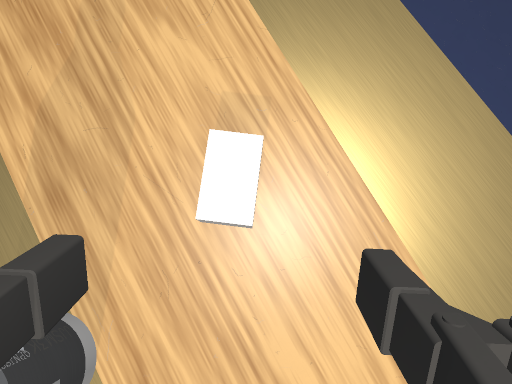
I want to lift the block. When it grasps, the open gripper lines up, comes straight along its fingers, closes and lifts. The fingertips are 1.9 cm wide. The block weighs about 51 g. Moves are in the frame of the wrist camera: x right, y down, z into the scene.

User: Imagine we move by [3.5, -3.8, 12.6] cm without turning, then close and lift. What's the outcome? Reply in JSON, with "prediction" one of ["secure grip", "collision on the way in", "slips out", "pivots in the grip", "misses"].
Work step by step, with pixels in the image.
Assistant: Open fingertips: [223, 174] and [351, 180]
Their height above the table: 0.7 cm
Way in: a finger hits the block at [217, 195].
Answer: {"prediction": "collision on the way in"}

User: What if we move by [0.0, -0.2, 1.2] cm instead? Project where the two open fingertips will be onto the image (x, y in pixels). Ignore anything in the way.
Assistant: [102, 253] and [348, 264]

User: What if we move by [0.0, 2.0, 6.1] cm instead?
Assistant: [146, 276] and [322, 284]

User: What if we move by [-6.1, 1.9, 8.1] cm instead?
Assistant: [56, 265] and [213, 272]

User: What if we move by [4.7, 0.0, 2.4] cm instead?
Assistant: [228, 251] and [451, 261]

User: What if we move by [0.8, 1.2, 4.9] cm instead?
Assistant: [154, 266] and [343, 274]

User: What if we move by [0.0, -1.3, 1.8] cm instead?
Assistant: [110, 222] and [343, 232]
